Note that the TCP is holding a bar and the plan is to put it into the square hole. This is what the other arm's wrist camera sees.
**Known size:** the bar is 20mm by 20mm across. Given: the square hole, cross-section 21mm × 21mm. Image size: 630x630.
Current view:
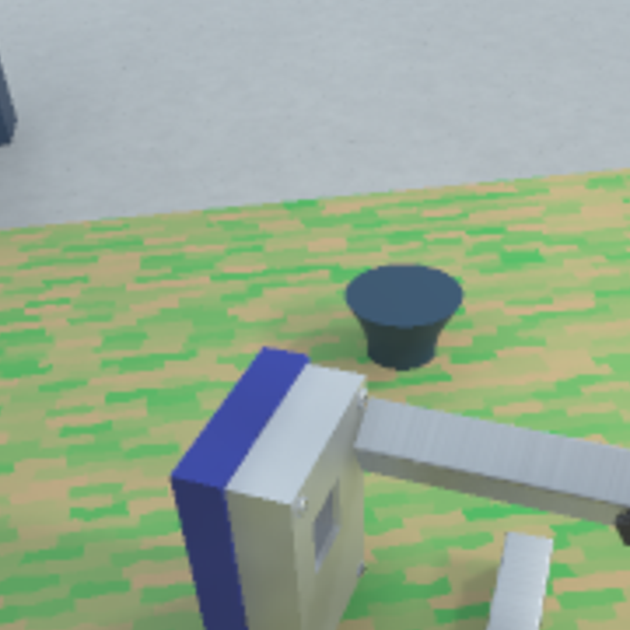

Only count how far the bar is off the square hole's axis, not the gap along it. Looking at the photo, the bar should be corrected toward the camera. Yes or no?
Yes

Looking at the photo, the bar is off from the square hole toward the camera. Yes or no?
No

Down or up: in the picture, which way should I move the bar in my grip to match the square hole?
down

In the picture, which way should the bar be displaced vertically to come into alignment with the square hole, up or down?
Down

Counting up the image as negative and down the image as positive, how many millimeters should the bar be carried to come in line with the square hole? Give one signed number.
+33.0 mm
